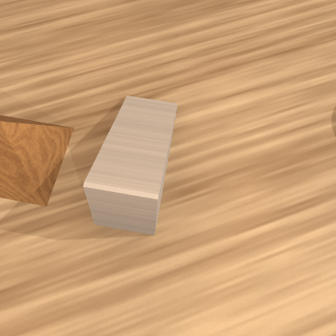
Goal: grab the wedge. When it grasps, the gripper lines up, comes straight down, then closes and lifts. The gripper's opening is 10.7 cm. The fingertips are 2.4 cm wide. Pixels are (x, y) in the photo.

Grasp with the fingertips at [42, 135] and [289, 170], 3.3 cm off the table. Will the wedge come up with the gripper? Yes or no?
Yes
